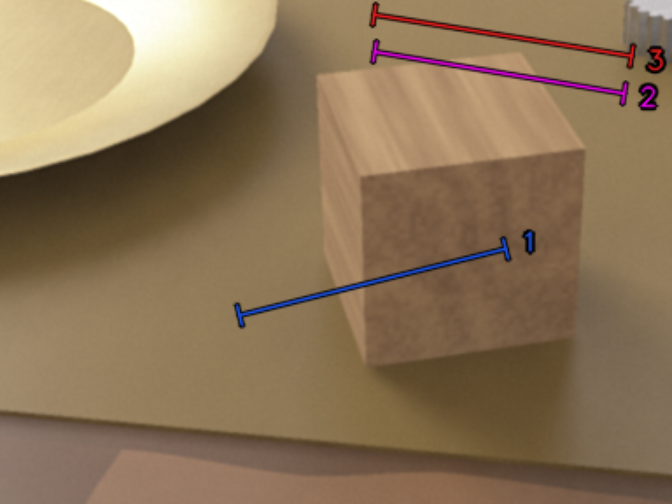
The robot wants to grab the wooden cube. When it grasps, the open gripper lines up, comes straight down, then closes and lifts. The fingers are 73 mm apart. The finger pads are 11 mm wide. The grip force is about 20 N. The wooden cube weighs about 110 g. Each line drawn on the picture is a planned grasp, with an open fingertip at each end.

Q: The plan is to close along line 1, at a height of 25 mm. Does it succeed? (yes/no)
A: no
